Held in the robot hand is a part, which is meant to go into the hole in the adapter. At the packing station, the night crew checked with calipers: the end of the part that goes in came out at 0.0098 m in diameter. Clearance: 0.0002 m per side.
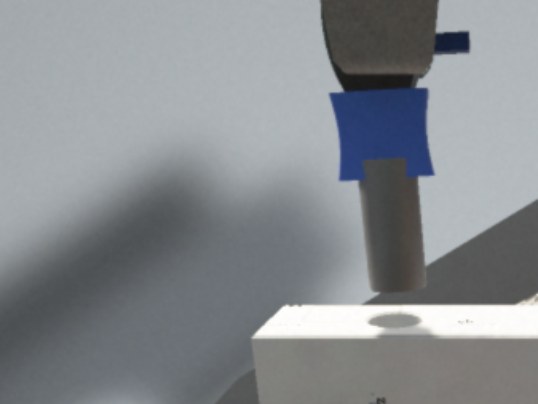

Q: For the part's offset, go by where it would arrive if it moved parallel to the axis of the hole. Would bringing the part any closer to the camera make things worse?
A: Yes

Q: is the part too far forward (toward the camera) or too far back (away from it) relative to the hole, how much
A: too far forward, 5.1 mm

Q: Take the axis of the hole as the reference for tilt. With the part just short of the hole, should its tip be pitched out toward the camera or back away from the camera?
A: Back away from the camera

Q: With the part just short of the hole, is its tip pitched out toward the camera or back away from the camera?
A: Out toward the camera

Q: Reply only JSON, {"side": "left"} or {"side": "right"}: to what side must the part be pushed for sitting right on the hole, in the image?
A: {"side": "left"}

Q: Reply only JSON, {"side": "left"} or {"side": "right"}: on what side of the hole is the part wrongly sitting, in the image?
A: {"side": "right"}

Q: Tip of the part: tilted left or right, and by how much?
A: Right by 3°

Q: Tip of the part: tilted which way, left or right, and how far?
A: 3° to the right
